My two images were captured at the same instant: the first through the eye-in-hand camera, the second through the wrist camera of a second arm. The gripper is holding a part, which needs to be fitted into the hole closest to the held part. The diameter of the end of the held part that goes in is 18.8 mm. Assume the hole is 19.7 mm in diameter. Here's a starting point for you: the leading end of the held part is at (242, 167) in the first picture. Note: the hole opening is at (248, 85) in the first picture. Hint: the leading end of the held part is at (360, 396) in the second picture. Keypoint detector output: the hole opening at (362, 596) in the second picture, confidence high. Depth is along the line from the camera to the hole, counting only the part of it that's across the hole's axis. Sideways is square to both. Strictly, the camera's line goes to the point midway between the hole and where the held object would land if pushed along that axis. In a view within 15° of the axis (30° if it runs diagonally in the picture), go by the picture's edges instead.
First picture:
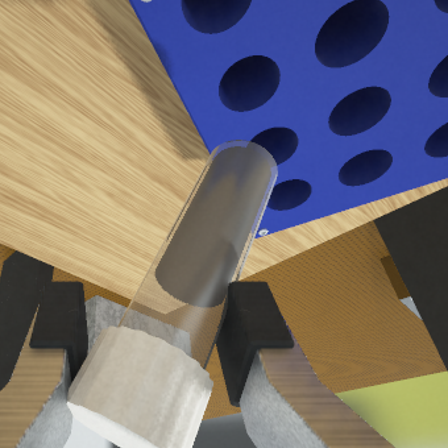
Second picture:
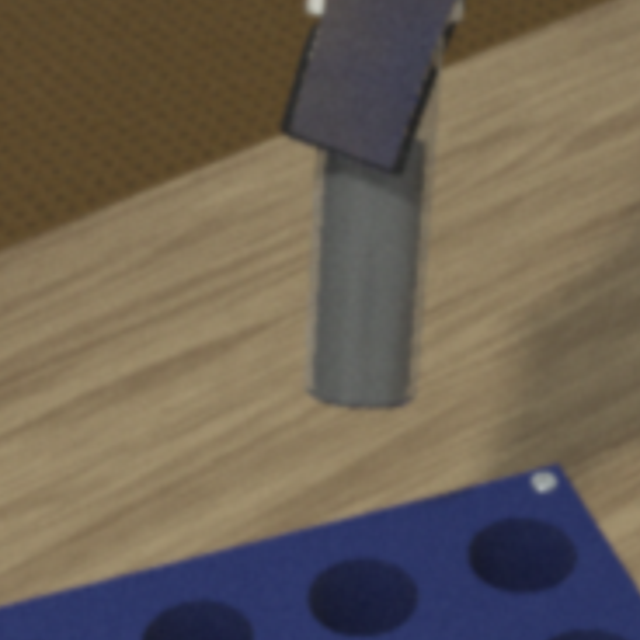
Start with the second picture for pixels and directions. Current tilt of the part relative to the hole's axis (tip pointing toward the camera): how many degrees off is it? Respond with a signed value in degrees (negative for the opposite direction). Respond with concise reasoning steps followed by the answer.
If it were straight, the part would be seen about 51° from end-on
It's seen about 76° from end-on
Its tail end leans 76 - 51 = 25° away from the camera, so its tip points toward the camera
Answer: +25

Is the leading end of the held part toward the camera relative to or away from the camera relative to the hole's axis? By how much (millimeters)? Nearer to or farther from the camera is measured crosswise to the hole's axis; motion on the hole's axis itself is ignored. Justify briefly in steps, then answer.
The second picture: tip at (360, 396), hole at (362, 596)
The first picture: tip at (242, 167), hole at (248, 85)
Let g be the gap along the axis, d the offset away from the second picture's camera, and s the offset to the right in the second picture
s ≈ 0.9 mm
In the second picture it looks 33.1 mm out along the axis: 0.7 g + 0.71 d = 33.1
In the first picture it looks -8.1 mm across the axis (right is positive): -0.96 d + 0.29 s = -8.1
Solving: g = 38.5 mm, d = 8.7 mm
Answer: away, 8.7 mm

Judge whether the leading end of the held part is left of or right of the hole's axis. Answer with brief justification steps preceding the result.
Tip at (360, 396), hole at (362, 596)
Gap along the axis ≈ 38.2 mm
Pushed straight in, it lands at (366, 562)
Its miss has a component of 5.3 px right
Scale that way ≈ 5.62 px/mm
Offset = 5.3 / 5.62 = 0.9 mm
Answer: right

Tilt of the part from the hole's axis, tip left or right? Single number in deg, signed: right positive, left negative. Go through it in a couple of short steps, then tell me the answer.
Tip at (360, 396)
30 mm back along its center line: (371, 213)
If it were straight, that would be at (354, 245)
The difference has a component of 19.2 px right
At about 6.37 px/mm, that's 19.2 / 6.37 = 3.0 mm
Its tail end leans asin(3.0 / 30) = 6° that way, so its tip points left
Answer: -6
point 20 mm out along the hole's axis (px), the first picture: (261, 122)
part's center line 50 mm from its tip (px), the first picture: (174, 317)
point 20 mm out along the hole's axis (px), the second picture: (359, 513)
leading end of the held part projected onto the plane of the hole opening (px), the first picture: (221, 88)
